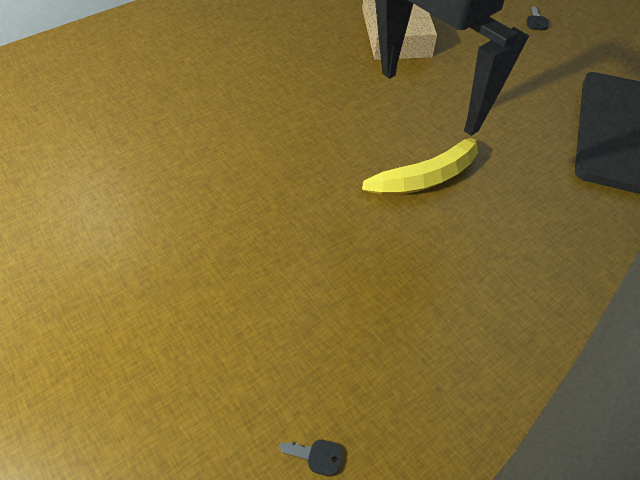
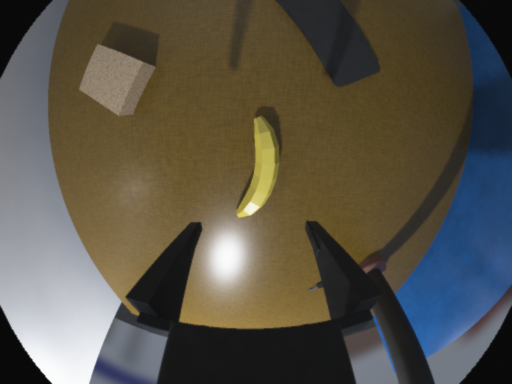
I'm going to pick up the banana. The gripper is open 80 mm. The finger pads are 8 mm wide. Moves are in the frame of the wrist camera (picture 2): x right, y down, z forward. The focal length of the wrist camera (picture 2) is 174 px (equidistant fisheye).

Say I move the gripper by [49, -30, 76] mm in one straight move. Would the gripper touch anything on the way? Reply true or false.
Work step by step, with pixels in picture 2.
Path of the gripper's tip: [253, 226] to [295, 187]
Height above the table: 88 mm to 8 mm
After 79 mm, a finger hits the banana at [254, 193].
Answer: true
